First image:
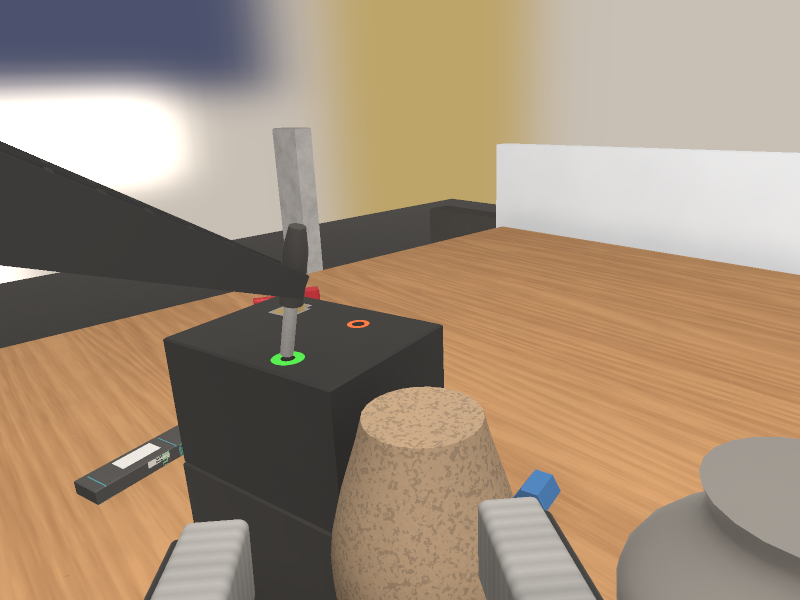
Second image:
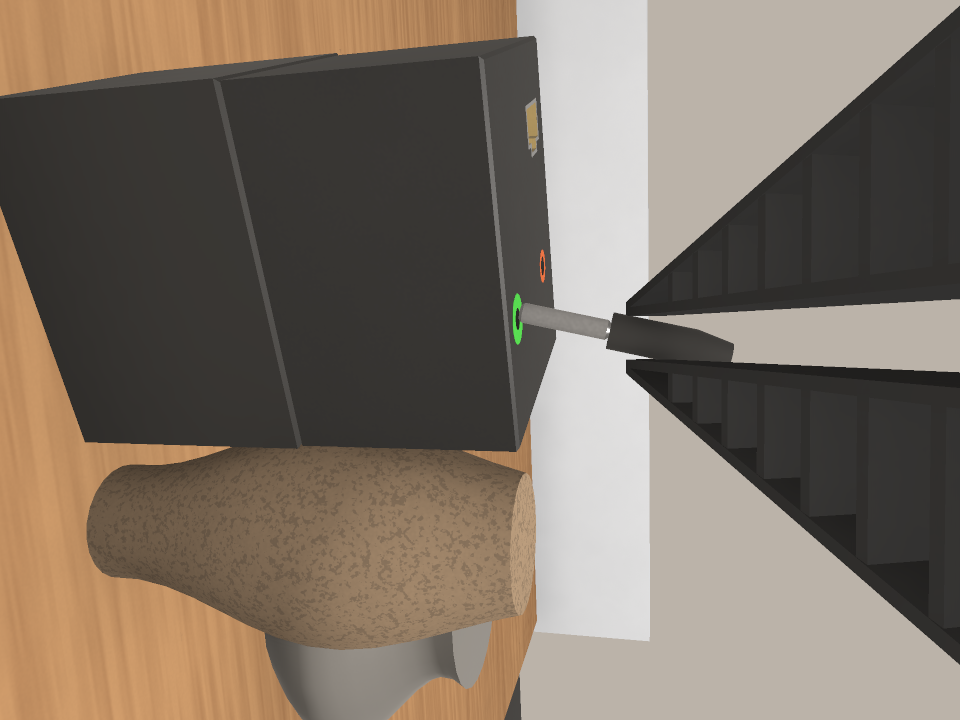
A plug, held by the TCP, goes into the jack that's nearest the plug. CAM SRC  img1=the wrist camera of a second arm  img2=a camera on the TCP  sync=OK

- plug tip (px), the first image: (286, 355)
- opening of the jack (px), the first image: (287, 358)
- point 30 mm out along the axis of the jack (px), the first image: (277, 261)
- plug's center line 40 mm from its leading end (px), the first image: (297, 231)
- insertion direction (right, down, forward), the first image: [0.04, 0.95, 0.31]
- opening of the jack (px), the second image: (517, 319)
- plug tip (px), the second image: (520, 312)
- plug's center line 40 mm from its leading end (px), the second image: (723, 354)
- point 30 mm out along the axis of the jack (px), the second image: (672, 317)
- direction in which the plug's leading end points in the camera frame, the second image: [-0.97, -0.21, 0.13]
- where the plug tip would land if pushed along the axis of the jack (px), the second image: (517, 312)
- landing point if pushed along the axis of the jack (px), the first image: (286, 356)
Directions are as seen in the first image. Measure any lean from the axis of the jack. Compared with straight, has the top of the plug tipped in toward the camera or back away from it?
It has tipped 9.9 degrees in toward the camera.
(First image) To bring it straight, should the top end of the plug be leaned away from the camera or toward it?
Lean it 9.9 degrees away from the camera.
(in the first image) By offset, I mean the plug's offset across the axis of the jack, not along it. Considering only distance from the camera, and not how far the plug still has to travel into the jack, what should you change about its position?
Move it closer to the camera
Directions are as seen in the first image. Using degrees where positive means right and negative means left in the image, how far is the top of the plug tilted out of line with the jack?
9.2°
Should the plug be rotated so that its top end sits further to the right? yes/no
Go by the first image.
no
